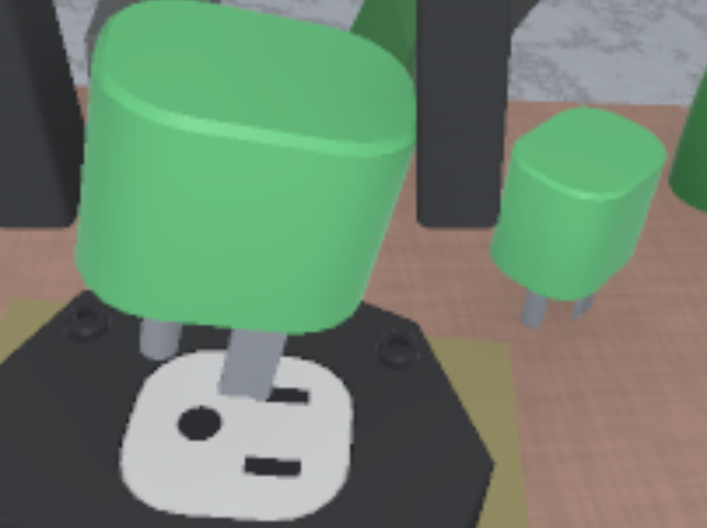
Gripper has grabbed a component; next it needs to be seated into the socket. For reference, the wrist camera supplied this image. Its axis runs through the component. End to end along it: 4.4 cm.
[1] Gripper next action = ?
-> Swing the component's rear end 9.0 deg left and 2.2 deg away from the camera, pivoting on its leading end. Turn it 7.9 deg clockwise, as seen from its rear end. Move the component 4.9 mm right. Then push it straight in.
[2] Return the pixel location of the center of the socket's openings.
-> (241, 426)
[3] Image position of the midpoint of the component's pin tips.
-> (204, 352)
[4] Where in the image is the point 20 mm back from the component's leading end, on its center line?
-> (229, 239)
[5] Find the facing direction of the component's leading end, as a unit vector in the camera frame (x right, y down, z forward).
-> [-0.28, 0.76, 0.58]
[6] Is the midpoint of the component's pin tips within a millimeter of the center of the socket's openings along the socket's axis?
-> no
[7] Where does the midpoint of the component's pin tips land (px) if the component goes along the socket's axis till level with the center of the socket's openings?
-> (206, 425)
